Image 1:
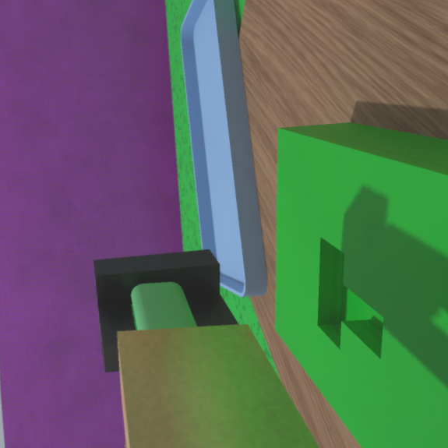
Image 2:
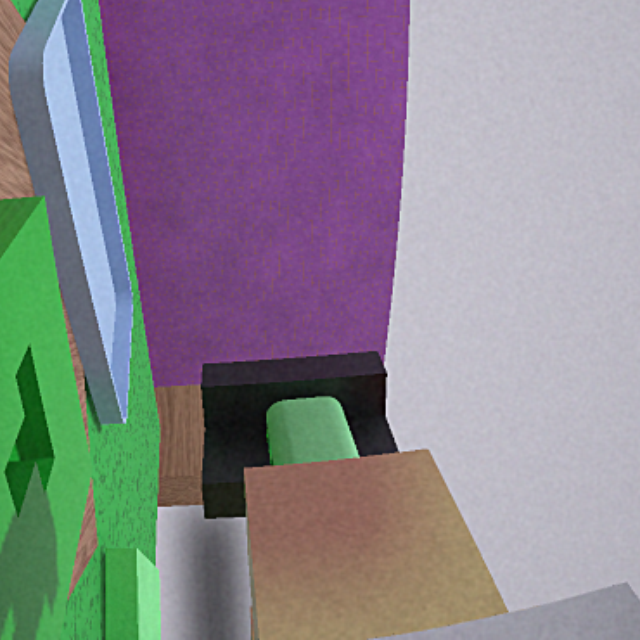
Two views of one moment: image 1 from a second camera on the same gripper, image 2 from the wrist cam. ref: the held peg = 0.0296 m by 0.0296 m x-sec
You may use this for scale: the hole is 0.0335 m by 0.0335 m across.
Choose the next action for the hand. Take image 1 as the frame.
Turn the held peg 4° anticlockwise, as seen from its rear end. Shift the held peg 0.0042 m away from the viewer. Then slide it straight in.
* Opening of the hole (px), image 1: (346, 307)
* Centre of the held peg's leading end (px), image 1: (225, 314)
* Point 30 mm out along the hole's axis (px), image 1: (249, 312)
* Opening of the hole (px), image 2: (28, 445)
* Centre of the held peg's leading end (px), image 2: (205, 457)
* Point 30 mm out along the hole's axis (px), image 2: (164, 441)
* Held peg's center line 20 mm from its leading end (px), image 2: (301, 451)
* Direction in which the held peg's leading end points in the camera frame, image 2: [-0.99, 0.07, 0.09]
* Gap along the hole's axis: 0.0385 m
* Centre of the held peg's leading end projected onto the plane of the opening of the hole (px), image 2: (26, 463)
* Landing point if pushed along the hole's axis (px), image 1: (354, 307)

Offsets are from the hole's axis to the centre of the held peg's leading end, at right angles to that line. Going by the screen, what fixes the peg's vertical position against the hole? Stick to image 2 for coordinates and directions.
Bring it higher

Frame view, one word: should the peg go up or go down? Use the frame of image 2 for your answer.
up

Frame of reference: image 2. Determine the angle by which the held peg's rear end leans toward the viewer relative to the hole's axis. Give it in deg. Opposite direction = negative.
2
